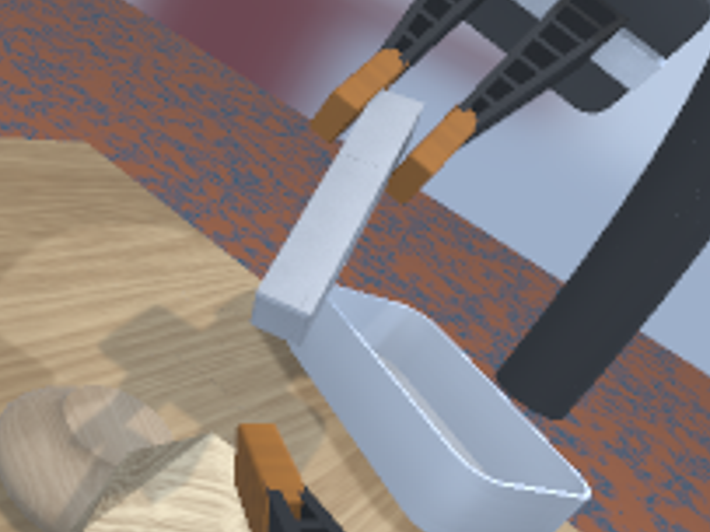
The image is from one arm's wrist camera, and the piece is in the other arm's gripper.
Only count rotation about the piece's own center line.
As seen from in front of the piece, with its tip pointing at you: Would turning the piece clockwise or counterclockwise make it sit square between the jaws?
Clockwise
